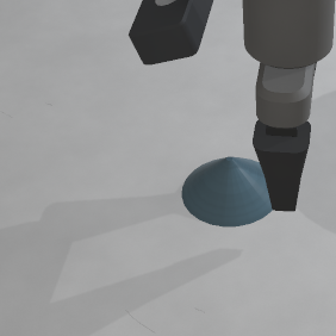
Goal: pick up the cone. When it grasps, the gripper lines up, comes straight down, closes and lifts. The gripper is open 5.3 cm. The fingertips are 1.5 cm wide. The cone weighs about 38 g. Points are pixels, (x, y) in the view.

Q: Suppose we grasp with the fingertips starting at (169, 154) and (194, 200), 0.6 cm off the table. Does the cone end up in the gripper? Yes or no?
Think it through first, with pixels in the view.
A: Way in: a finger hits the cone at (204, 191).
Answer: No
